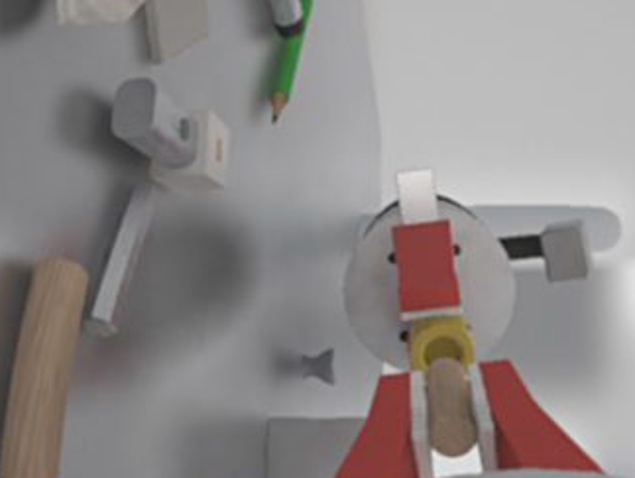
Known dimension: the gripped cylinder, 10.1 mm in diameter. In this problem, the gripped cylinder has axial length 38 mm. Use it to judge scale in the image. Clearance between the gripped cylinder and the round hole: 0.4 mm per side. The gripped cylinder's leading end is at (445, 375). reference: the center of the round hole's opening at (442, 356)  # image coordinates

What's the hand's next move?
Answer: It's lined up and straight, so guide it straight in.
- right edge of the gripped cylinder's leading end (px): (462, 372)
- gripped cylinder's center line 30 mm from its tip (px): (451, 421)
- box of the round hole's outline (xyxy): [423, 337, 461, 374]
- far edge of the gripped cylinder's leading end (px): (447, 390)
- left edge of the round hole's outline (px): (423, 358)
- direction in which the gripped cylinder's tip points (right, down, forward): [-0.04, -0.19, 0.98]
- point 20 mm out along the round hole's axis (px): (446, 380)
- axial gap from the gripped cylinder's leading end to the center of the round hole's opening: 15.5 mm
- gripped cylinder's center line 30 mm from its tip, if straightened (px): (452, 421)
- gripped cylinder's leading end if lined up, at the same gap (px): (445, 374)
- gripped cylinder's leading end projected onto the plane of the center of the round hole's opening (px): (442, 357)
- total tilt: 0°
